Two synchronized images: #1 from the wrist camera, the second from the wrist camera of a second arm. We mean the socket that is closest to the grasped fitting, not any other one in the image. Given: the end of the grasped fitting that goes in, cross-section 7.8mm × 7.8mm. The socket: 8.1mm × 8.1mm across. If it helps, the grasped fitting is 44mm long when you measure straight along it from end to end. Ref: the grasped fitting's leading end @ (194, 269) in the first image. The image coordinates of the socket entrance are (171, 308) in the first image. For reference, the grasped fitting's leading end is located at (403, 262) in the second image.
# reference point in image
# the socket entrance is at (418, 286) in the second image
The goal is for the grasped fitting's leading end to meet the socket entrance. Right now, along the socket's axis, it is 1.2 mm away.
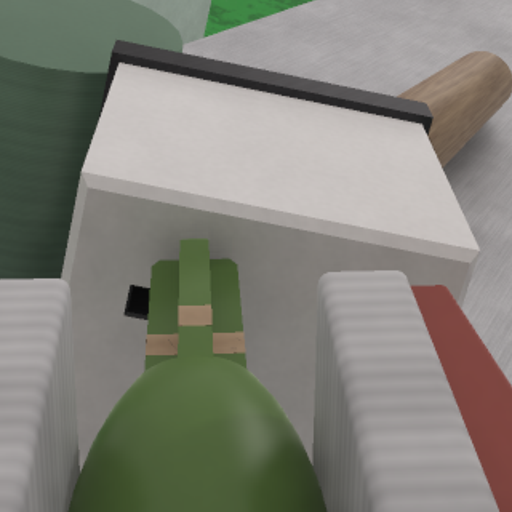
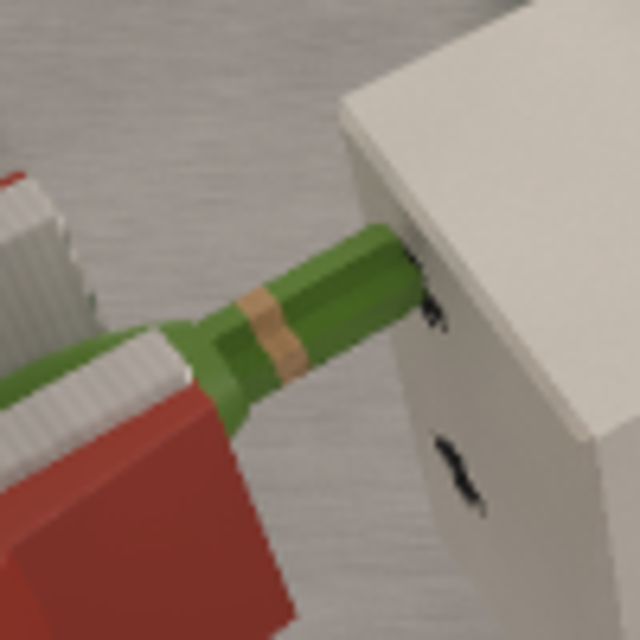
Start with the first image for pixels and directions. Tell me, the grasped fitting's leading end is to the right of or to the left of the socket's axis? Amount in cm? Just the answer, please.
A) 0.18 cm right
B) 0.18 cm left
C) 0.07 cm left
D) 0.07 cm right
A

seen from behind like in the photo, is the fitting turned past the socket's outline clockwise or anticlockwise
anticlockwise

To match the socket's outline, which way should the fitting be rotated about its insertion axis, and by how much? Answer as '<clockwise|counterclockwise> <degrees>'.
clockwise 12

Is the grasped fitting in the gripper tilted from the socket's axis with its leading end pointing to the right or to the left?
Left

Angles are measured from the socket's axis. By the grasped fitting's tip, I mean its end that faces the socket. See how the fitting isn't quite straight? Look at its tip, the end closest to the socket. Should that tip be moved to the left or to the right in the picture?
Right

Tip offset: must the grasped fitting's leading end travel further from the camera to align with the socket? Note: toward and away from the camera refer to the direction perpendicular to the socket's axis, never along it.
Yes

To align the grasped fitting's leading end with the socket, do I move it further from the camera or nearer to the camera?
Further

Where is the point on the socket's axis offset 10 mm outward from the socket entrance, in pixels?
(163, 383)

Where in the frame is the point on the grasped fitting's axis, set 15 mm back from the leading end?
(195, 384)

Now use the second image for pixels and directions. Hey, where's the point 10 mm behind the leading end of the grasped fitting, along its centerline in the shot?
(291, 325)

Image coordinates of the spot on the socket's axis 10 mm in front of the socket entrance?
(307, 345)

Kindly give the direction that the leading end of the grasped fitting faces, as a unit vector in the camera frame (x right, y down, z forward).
[0.82, -0.47, 0.32]

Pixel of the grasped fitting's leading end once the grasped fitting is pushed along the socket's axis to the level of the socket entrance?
(417, 255)

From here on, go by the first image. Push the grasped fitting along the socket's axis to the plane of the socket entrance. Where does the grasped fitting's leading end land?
(195, 261)
